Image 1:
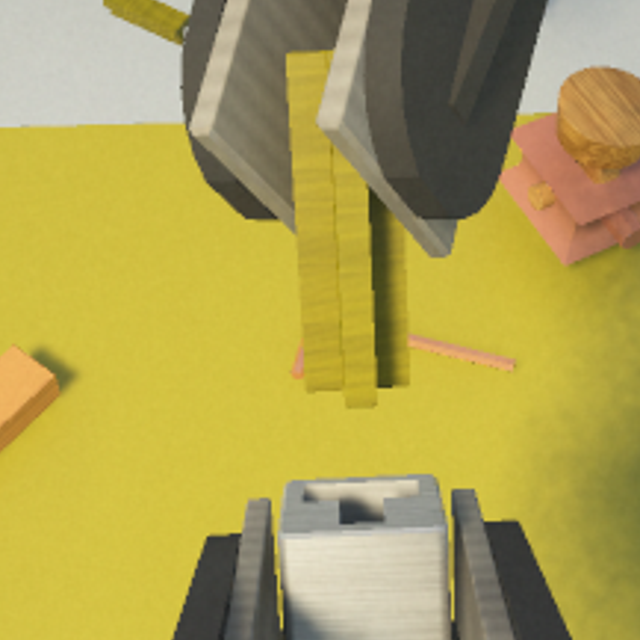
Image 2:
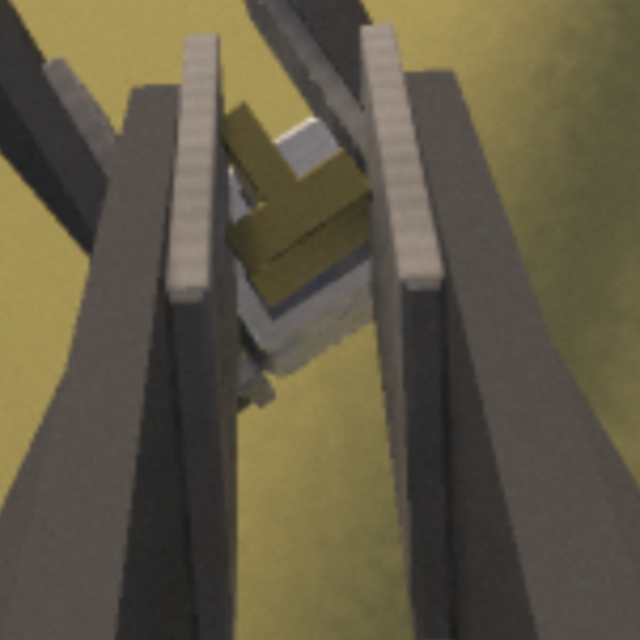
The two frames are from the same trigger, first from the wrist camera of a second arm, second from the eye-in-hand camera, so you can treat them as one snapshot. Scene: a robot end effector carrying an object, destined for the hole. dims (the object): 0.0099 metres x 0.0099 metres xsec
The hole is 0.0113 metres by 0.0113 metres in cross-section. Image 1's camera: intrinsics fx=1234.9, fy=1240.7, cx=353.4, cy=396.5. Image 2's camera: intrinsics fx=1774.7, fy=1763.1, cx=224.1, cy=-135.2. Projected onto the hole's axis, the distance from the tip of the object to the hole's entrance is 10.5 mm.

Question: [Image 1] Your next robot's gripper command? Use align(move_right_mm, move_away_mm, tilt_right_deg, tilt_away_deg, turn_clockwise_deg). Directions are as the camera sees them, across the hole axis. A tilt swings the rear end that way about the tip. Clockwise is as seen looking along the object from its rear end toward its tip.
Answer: align(-0.2, -0.3, 0, 0, 2)

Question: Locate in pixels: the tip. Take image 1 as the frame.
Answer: [358, 393]

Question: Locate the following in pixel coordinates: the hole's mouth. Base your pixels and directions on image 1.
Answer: [361, 501]

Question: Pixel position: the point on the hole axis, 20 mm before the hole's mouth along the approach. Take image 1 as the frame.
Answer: [351, 292]

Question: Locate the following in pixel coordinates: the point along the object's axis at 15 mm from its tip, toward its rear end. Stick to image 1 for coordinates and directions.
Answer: [351, 231]

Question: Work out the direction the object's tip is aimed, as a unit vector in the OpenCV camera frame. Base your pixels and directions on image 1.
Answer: [0.05, 0.96, 0.26]

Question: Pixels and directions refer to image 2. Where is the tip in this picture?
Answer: [286, 223]

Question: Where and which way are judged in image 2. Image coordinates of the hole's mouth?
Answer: [291, 232]

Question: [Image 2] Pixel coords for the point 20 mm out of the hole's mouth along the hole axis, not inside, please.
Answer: [282, 204]

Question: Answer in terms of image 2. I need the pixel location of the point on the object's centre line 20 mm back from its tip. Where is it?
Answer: [276, 192]

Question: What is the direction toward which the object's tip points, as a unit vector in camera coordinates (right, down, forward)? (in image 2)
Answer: [0.07, 0.30, 0.95]

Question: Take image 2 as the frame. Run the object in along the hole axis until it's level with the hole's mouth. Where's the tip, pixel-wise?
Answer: [291, 236]

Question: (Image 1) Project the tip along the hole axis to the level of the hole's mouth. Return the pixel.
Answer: [364, 500]
